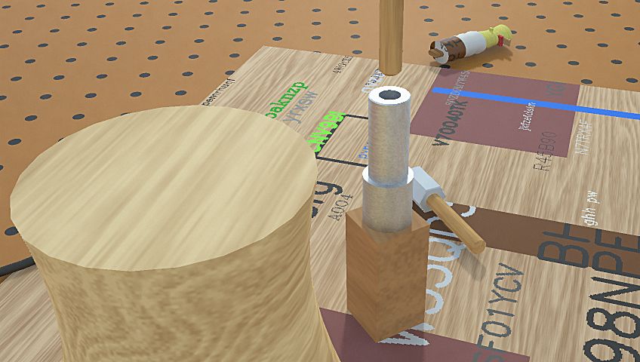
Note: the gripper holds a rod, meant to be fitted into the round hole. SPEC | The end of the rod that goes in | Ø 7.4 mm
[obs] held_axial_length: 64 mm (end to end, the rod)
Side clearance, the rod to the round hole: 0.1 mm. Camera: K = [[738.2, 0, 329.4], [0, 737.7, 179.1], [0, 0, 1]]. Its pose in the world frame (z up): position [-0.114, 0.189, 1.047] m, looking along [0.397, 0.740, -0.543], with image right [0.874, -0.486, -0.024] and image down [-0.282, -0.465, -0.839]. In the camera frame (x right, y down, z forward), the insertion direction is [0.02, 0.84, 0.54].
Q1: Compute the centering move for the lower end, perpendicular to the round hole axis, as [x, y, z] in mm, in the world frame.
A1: [3.9, 5.9, 0.0]
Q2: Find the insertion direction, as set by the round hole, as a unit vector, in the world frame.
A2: [0.00, 0.00, -1.00]
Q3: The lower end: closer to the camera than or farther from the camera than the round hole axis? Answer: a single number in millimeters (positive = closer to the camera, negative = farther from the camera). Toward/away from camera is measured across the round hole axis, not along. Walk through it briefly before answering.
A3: Lower end at (390, 72), round hole at (389, 94)
Gap along the axis ≈ 11.3 mm
Pushed straight in, it lands at (389, 104)
Its miss has a component of 9.5 px closer to the camera
Scale that way ≈ 1.35 px/mm
Offset = 9.5 / 1.35 = 7.0 mm
Answer: 7.0
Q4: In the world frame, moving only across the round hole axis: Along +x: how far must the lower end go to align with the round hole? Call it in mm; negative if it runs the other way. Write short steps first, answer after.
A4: Move right ≈ 0.0 mm, along [0.83, -0.55, 0.00]
Move farther from the camera ≈ 7.0 mm, along [0.55, 0.83, 0.00]
x: 0.0 × 0.83 + 7.0 × 0.55 = 3.9 mm
Answer: 3.9
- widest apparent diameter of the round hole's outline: 23 px
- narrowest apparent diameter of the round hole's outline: 10 px
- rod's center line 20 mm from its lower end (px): (391, 13)
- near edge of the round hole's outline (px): (389, 100)
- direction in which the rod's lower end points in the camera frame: [0.03, 0.84, 0.54]
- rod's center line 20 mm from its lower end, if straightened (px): (391, 13)
